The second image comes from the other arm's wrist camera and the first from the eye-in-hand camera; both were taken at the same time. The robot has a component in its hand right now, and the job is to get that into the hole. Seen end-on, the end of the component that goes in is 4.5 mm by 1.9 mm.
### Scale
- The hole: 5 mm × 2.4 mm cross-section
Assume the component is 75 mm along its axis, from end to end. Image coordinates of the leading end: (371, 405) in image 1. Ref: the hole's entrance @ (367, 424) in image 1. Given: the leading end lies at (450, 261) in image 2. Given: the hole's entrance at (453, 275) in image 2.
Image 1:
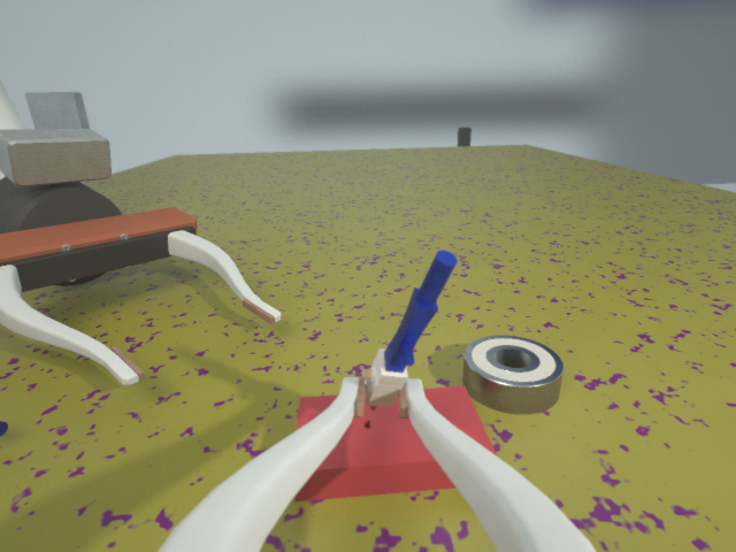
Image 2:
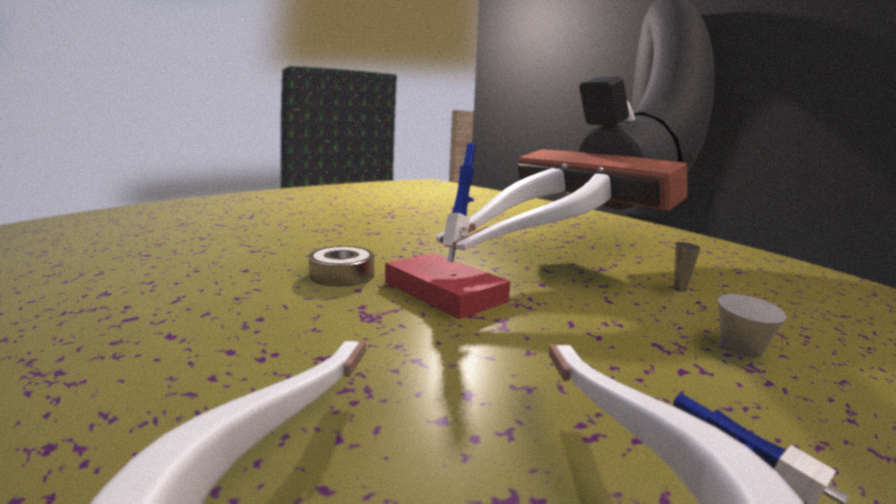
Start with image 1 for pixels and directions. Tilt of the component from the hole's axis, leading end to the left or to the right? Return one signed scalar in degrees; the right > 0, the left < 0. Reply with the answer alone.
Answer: -15

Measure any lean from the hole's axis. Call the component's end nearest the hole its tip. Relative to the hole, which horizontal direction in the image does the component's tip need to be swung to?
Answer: Right

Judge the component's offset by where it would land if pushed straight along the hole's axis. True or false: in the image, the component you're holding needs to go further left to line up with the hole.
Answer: True

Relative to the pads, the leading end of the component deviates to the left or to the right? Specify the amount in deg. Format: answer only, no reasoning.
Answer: left, 15°

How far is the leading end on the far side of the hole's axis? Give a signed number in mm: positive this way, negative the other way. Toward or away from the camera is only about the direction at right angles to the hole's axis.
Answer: 1

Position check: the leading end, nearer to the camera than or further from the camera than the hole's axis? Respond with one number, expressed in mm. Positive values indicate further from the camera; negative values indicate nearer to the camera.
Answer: 1

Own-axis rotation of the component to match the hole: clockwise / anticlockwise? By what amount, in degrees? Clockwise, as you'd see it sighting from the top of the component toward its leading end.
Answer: Can't tell exactly from this view: probably between 6° clockwise and 28° anticlockwise. A closer look or another angle would help.

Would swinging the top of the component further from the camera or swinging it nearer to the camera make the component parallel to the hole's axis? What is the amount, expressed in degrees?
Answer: further, 23°

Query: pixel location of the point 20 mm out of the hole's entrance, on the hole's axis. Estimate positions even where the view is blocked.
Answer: (365, 379)

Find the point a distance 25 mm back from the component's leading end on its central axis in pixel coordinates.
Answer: (390, 367)

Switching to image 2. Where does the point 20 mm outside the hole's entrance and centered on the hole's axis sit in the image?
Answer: (455, 242)

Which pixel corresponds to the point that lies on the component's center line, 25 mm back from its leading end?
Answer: (458, 220)

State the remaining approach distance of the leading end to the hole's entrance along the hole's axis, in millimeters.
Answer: 8 mm

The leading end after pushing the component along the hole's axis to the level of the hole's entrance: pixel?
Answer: (450, 274)

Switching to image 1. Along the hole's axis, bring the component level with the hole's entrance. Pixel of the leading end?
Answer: (372, 422)
